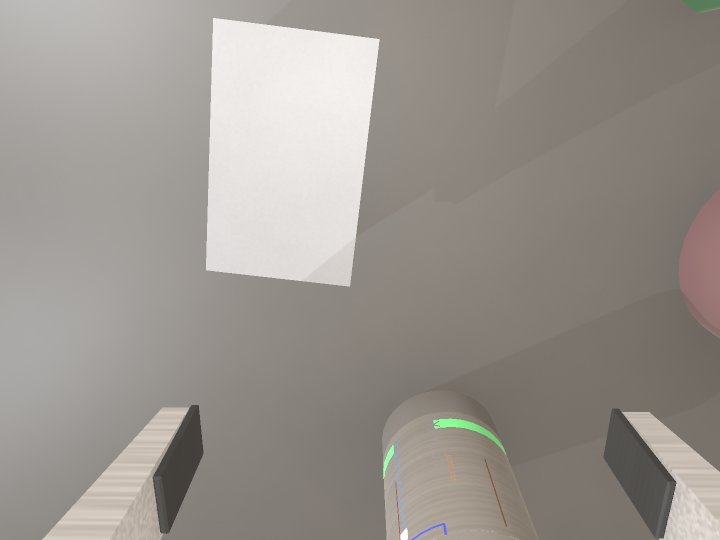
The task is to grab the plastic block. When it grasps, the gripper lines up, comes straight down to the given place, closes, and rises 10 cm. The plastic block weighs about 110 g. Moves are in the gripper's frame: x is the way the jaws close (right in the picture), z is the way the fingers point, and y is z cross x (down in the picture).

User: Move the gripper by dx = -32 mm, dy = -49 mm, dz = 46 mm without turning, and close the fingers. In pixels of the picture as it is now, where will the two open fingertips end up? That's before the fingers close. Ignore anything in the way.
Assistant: (121, 187) and (455, 189)

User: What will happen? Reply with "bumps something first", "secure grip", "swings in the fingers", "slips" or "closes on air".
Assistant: secure grip
